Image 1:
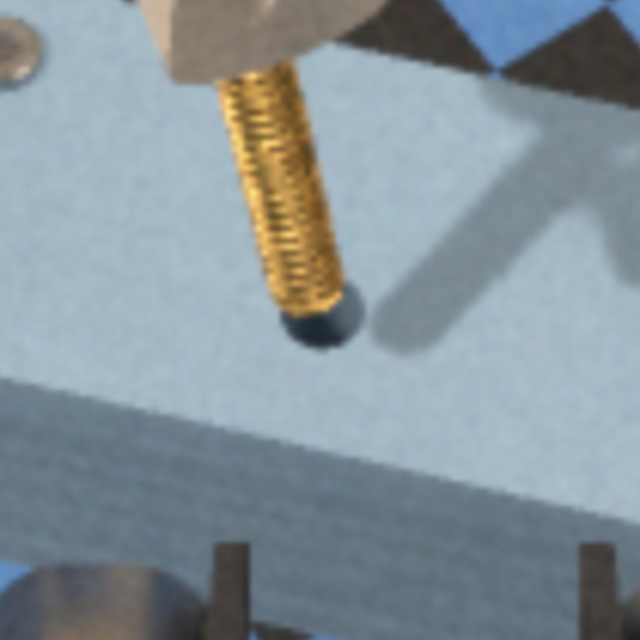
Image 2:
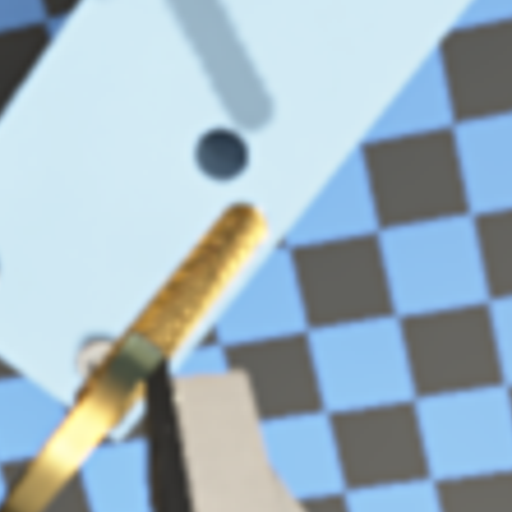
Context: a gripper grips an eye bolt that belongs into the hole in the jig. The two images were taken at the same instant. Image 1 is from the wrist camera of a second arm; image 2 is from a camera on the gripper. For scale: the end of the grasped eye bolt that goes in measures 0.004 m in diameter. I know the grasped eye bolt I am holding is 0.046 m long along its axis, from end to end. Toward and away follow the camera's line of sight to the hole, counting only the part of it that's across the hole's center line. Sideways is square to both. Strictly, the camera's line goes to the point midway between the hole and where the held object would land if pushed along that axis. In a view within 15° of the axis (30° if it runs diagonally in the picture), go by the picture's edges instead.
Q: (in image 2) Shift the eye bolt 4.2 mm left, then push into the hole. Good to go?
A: No. Swing the eye bolt's tail end 5° right and 7° to the near side, pivoting on its tip. Then make that move, and slide it straight in.
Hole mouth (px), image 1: [322, 311]
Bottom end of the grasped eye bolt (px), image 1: [307, 286]
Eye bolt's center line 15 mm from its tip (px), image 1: [264, 108]
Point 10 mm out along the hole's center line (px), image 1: [318, 219]
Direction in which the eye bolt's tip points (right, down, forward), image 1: [0.11, 0.49, 0.87]
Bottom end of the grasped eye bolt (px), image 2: [244, 223]
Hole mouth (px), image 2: [221, 154]
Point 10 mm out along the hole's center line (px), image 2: [198, 194]
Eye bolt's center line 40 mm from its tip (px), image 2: [53, 464]
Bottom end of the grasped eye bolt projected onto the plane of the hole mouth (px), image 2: [267, 180]
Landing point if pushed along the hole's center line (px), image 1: [312, 381]
